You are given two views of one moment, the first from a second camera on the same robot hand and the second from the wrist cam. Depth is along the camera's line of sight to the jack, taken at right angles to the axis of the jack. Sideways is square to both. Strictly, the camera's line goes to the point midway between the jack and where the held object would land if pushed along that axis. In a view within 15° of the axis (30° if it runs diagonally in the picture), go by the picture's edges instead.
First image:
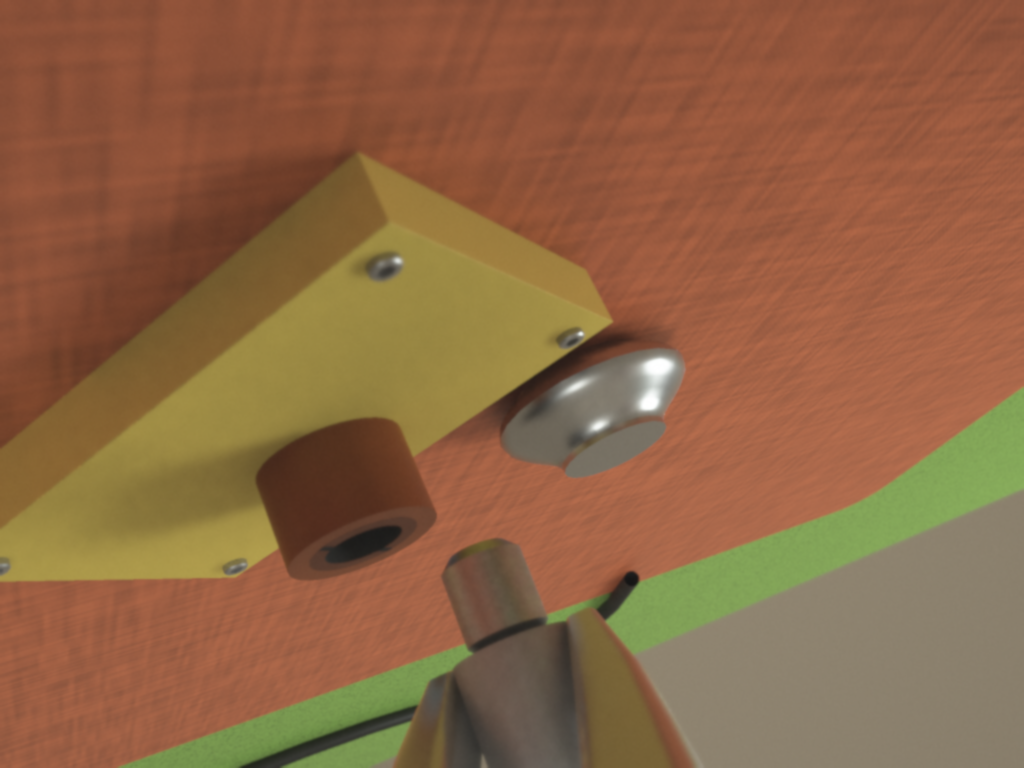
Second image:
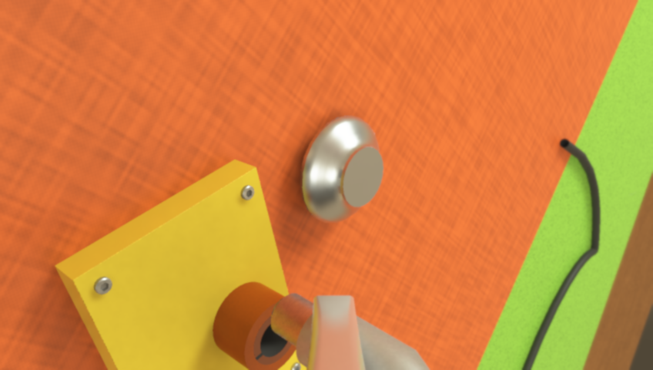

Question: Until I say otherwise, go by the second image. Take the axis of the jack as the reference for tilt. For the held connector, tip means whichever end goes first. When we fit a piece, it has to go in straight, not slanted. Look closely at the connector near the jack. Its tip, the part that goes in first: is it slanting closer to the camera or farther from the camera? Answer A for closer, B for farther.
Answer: A
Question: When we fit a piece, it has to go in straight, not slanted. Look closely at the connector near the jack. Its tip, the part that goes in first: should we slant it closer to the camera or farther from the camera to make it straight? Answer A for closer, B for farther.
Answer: B
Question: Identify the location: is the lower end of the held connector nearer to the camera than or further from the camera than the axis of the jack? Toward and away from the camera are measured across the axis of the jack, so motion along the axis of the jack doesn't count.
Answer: Nearer
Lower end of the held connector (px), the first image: (476, 550)
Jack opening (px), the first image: (363, 544)
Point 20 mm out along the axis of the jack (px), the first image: (413, 670)
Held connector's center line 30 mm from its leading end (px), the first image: (557, 765)
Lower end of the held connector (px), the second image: (282, 310)
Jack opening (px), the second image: (275, 337)
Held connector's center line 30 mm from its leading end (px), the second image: (369, 365)
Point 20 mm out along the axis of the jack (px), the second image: (324, 368)
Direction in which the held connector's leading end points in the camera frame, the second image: [-0.72, -0.30, 0.63]
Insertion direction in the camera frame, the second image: [-0.72, -0.25, 0.64]
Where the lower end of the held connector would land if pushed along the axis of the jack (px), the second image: (257, 295)
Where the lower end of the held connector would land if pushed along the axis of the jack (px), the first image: (447, 484)
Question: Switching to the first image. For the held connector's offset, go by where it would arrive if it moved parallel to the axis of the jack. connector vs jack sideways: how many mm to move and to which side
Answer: 14.4 mm, left
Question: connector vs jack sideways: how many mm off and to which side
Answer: 14.4 mm, right
